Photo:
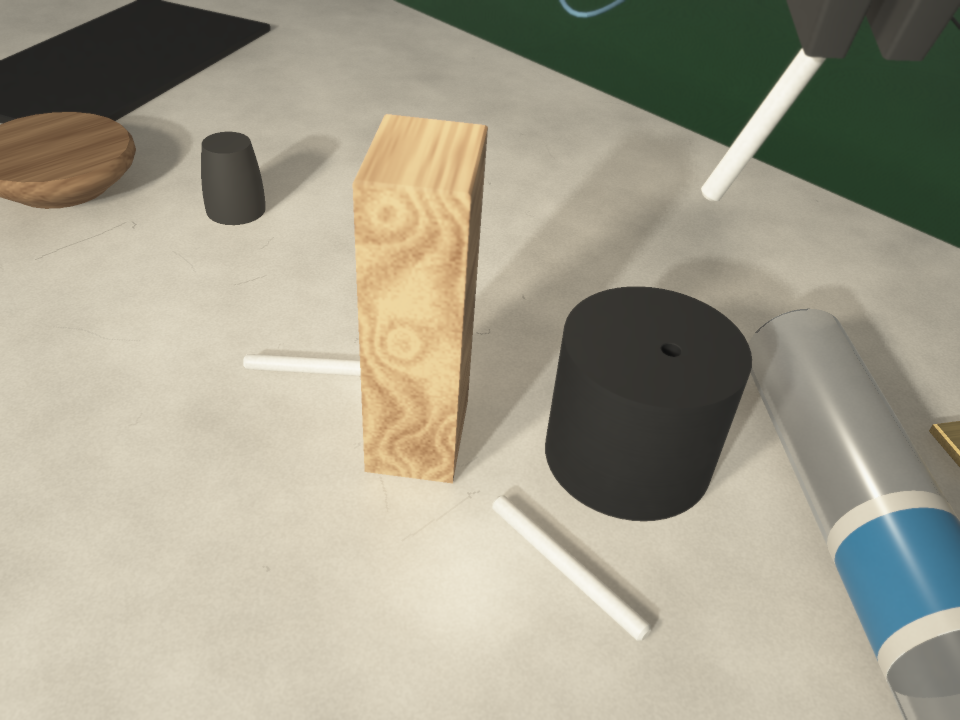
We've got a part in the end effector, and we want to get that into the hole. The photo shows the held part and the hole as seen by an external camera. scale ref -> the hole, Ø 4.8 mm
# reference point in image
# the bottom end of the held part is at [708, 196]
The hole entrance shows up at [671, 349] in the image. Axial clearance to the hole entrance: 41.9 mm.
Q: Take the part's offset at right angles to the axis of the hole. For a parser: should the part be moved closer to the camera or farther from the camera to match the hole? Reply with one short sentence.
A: It should be moved farther from the camera.
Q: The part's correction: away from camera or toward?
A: Away from the camera.
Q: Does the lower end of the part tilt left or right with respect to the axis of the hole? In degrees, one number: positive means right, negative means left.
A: -20
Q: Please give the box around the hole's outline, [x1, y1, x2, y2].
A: [661, 343, 681, 356]
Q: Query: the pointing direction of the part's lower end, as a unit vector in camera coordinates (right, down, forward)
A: [-0.42, 0.68, 0.61]
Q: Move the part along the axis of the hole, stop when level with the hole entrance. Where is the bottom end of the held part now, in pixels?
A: [666, 351]
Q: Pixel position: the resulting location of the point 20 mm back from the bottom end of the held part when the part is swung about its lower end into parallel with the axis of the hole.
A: [733, 104]
